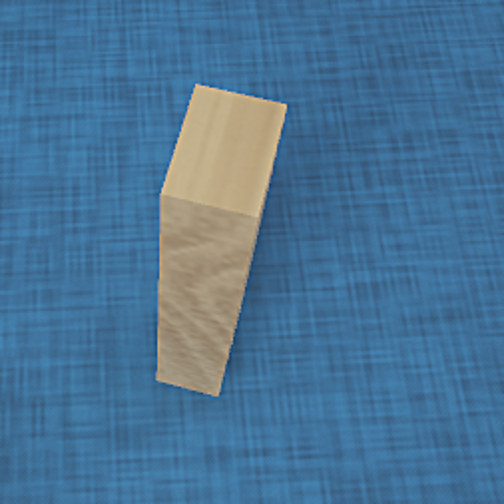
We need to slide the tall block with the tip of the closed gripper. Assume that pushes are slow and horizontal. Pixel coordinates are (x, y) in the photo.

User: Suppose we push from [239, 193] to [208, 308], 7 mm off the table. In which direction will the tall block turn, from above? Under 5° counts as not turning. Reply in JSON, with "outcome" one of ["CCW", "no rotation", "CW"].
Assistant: {"outcome": "no rotation"}
